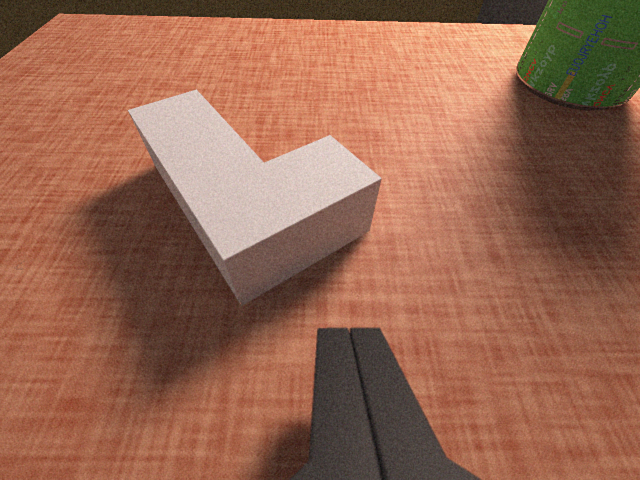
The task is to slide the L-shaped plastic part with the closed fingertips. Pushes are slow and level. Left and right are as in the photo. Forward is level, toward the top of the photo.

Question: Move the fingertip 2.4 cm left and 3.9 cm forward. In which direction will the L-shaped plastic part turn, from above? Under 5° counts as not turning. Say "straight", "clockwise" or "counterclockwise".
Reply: straight

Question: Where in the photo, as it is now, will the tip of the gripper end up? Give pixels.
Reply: (273, 237)

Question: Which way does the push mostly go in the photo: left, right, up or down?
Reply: up

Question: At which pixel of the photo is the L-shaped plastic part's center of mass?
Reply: (241, 188)

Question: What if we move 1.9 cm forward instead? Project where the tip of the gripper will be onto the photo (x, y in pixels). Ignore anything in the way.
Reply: (345, 288)

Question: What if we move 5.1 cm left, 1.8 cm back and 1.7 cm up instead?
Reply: (97, 417)

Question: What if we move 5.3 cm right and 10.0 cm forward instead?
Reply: (451, 134)
